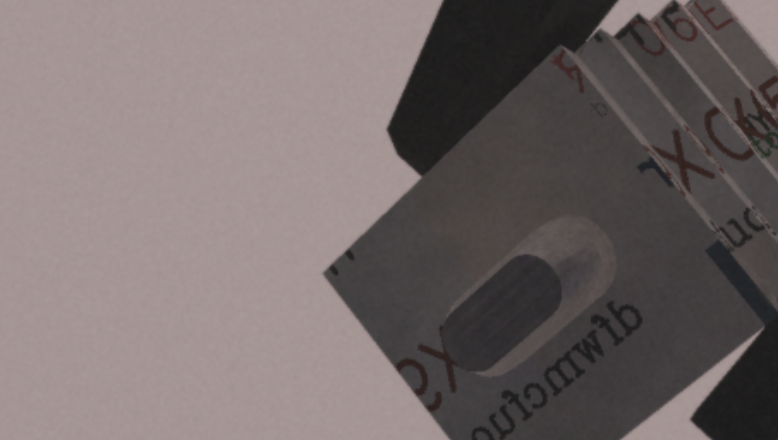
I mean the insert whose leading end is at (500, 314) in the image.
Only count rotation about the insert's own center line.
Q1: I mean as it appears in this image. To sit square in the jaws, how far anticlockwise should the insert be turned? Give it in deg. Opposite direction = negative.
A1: 10.7
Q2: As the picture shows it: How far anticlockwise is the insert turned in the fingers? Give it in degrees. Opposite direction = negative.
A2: -10.7
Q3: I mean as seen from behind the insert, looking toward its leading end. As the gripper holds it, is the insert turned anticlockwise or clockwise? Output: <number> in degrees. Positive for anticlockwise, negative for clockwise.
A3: 10.7
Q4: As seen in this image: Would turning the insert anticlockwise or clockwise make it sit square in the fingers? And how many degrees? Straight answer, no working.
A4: anticlockwise, 10.7°
